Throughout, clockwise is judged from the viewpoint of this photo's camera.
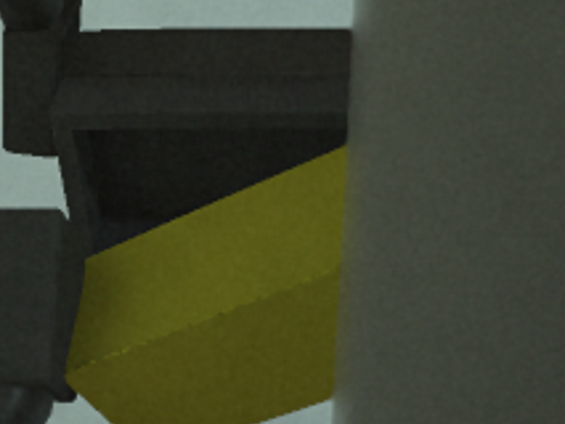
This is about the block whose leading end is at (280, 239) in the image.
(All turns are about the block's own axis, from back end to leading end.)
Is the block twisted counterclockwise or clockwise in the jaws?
Counterclockwise
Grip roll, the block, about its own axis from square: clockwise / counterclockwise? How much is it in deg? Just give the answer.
Counterclockwise, 30°
